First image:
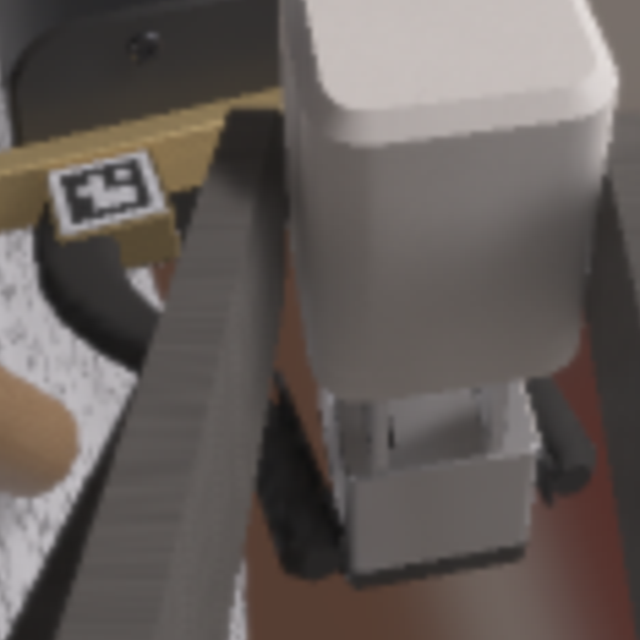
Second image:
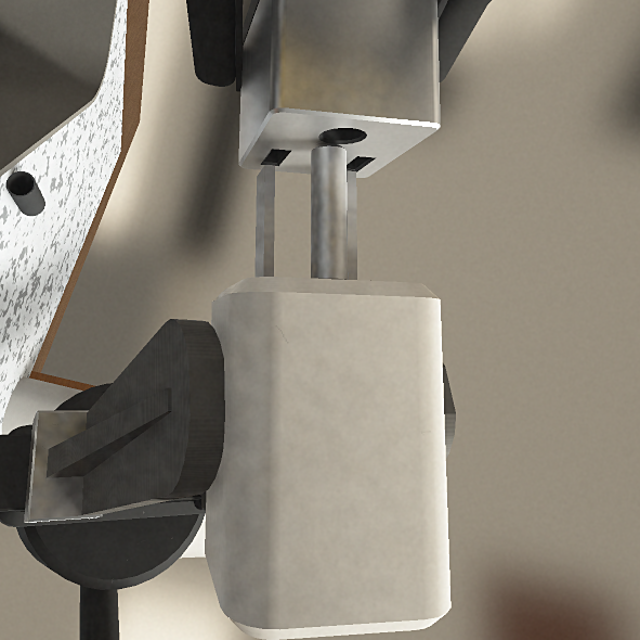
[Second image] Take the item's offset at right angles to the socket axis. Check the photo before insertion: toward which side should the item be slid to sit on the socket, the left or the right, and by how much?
The right, 1.8 mm
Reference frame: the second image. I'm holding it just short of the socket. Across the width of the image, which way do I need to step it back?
To the right.
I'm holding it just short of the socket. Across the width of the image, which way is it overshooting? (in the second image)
To the left.
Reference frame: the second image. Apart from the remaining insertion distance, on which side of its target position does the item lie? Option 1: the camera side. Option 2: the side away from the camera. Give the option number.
2
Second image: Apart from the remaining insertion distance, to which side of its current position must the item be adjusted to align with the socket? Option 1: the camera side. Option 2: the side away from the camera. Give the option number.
1
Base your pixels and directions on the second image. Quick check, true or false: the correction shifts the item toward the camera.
True
